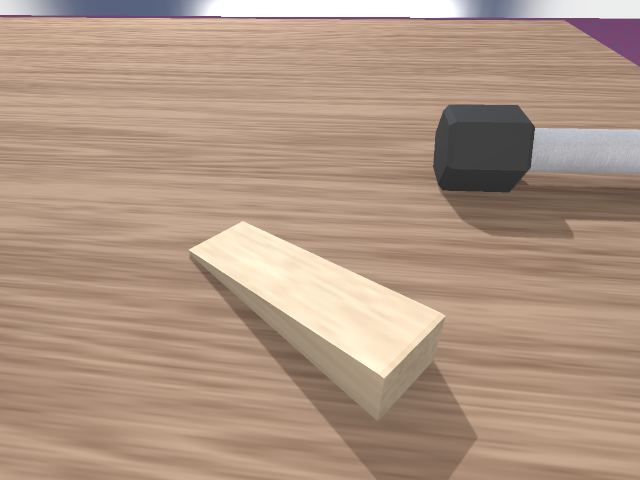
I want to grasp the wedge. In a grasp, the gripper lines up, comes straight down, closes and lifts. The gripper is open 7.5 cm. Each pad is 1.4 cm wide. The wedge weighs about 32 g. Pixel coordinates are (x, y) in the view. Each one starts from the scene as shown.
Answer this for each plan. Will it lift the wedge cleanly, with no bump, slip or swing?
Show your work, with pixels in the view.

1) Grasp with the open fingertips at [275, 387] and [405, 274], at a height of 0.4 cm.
Way in: clear.
The fingers overlap it by 1.7 cm from their tips.
Width at the pads: 3.1 cm
Once gripped, the pads press on it head-on.
Weight: about 32 g
Center of mass: [319, 305], 1.2 cm horizontally from the middle of where it's gripped
The pads can hold that.
Answer: Yes.

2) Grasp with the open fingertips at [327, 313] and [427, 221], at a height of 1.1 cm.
Way in: a finger hits the wedge at [327, 324].
Answer: No.
